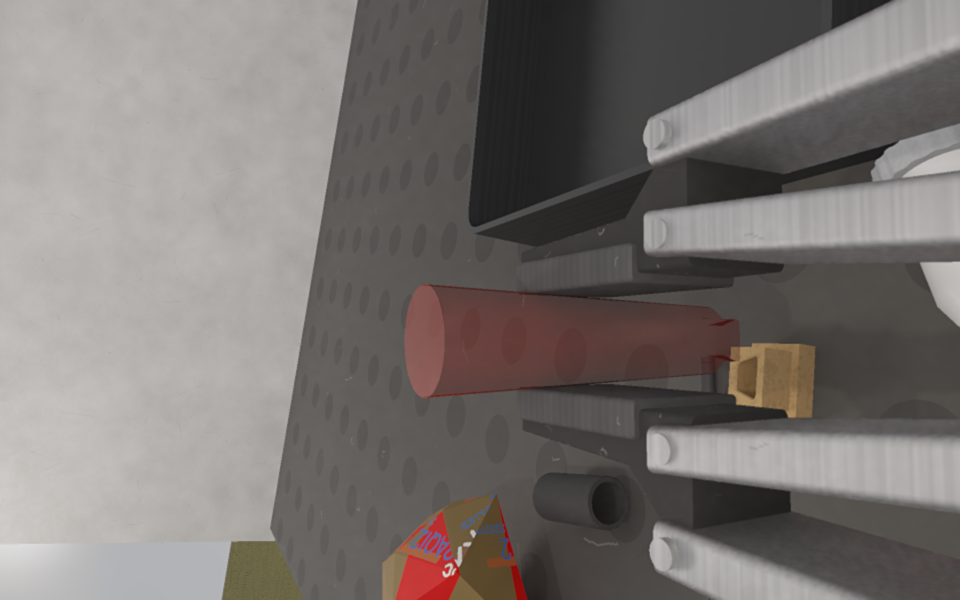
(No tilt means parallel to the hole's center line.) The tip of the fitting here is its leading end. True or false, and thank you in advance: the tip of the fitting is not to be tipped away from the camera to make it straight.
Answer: True

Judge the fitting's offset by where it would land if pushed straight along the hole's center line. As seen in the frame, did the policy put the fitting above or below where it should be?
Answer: Above

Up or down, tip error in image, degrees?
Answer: Up 7°

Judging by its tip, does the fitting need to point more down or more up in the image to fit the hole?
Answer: down

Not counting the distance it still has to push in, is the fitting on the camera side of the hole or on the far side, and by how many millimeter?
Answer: On the camera side, 1.5 mm.

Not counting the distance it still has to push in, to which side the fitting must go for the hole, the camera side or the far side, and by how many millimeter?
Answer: To the far side, 1.5 mm.

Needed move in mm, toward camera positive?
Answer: -1.5 mm
